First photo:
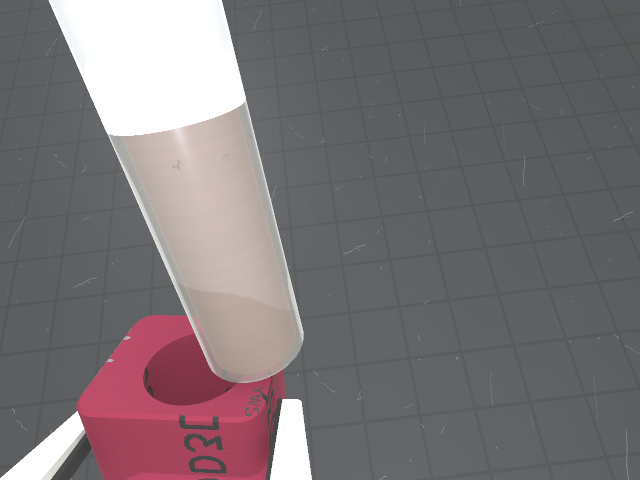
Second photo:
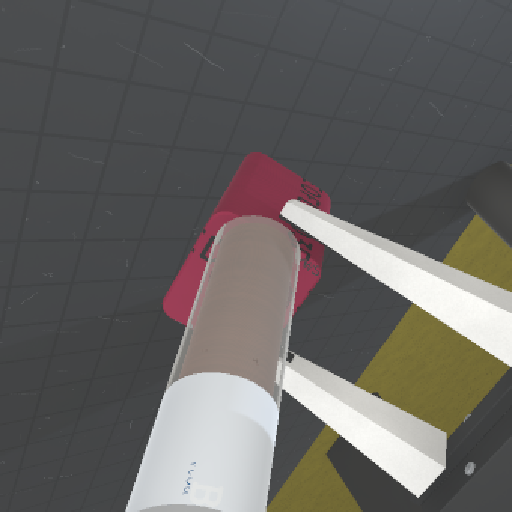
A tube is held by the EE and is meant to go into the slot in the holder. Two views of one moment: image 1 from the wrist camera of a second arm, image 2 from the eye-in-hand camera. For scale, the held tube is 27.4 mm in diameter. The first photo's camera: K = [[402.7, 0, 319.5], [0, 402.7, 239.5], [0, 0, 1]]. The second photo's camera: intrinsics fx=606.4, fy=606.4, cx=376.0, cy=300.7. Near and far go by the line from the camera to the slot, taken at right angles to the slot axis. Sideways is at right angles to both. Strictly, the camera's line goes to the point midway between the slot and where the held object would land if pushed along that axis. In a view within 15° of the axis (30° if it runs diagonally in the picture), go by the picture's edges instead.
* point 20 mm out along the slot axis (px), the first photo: (186, 304)
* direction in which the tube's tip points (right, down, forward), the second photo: [-0.01, -0.66, 0.75]
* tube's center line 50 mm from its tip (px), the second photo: (231, 364)
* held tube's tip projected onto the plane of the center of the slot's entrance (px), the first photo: (257, 353)
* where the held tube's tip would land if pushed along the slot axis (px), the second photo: (259, 246)
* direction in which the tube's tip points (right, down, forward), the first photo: [0.16, 0.84, 0.51]
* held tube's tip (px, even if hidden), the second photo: (258, 249)
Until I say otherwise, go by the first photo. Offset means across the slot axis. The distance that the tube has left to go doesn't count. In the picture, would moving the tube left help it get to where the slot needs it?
Yes
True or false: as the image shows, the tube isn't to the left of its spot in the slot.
True
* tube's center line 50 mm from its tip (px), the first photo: (201, 182)
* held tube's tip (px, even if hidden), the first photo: (256, 345)
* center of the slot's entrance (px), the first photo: (197, 364)
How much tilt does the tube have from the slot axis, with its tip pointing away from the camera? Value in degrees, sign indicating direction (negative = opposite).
+3
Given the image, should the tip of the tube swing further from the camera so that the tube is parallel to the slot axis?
no
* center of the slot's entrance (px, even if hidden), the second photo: (250, 288)
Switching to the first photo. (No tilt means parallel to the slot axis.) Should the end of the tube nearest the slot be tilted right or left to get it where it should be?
left
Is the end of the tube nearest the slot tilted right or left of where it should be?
right
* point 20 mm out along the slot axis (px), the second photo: (239, 320)
